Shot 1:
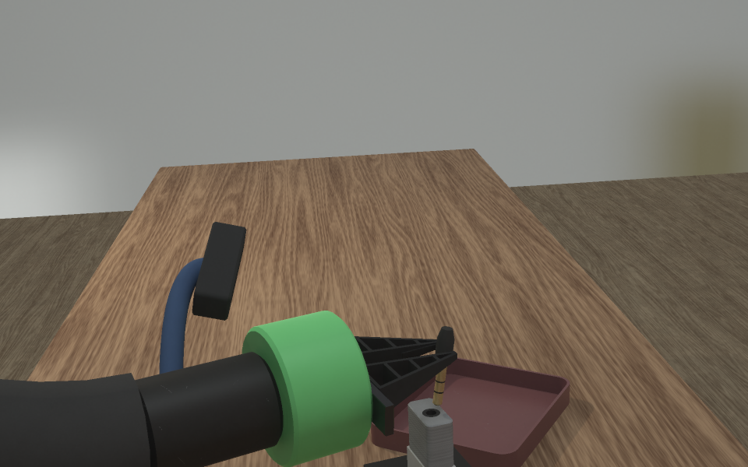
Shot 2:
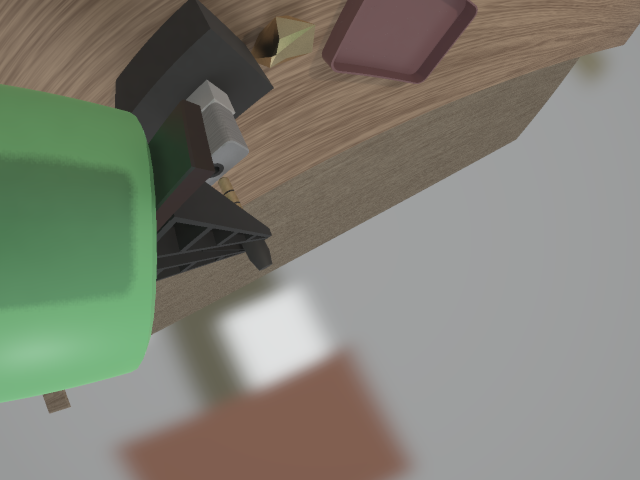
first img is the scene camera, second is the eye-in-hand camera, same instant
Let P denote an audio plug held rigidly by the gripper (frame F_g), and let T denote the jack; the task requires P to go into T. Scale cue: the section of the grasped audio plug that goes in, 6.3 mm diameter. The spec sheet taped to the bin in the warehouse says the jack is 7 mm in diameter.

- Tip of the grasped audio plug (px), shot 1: (437, 404)
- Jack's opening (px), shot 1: (431, 412)
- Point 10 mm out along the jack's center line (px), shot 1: (430, 399)
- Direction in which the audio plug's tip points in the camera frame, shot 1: [-0.10, 0.96, 0.26]
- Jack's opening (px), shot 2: (213, 170)
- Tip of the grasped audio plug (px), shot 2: (222, 179)
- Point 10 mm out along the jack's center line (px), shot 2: (218, 184)
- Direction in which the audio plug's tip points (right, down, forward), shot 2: [-0.48, -0.87, 0.10]
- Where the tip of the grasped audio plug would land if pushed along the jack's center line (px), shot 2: (219, 172)
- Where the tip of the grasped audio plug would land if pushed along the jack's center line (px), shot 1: (437, 411)
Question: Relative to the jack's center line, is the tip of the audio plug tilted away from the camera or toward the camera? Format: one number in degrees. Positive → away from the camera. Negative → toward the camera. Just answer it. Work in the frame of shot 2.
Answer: -8
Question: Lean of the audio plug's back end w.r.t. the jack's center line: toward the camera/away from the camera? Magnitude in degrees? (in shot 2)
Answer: Away, 8°
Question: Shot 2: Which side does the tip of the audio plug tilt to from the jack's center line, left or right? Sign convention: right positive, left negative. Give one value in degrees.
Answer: -4
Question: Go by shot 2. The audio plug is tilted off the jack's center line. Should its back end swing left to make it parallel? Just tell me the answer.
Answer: Yes
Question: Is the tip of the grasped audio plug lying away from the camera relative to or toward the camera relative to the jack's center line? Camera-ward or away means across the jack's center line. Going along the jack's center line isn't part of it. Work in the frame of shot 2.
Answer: Away
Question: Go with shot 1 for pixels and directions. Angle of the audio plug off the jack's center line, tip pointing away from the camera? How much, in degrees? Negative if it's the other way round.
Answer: -2
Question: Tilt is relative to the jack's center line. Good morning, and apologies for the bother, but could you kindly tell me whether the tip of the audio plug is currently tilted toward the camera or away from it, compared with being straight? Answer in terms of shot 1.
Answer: Toward
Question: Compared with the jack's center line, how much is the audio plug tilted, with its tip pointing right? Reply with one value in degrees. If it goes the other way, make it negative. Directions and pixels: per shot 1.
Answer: -8
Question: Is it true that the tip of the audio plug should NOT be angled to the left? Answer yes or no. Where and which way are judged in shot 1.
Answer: yes
